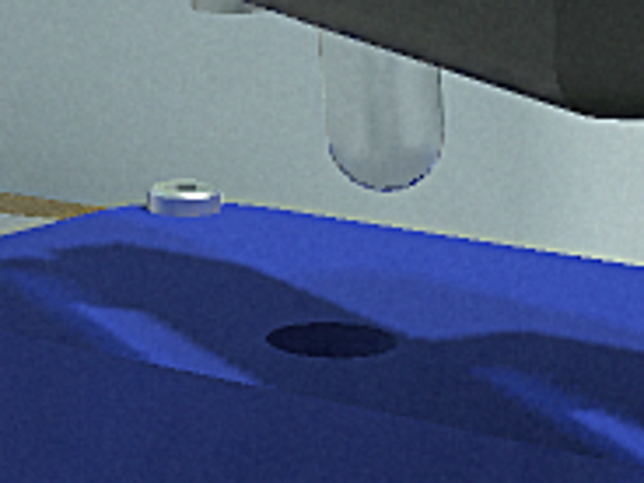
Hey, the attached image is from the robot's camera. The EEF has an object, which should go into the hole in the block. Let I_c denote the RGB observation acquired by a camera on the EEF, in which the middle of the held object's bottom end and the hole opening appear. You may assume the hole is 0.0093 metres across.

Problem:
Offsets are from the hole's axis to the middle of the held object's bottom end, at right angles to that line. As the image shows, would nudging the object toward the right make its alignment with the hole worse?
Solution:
Yes
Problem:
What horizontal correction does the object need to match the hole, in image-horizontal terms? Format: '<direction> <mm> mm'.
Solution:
left 4 mm
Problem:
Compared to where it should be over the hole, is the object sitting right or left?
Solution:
right
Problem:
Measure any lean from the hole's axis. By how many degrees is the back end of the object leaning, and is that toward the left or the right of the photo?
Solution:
6°, toward the left.
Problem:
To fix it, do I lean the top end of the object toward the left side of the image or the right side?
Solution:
Right side
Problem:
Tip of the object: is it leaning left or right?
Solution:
Right.
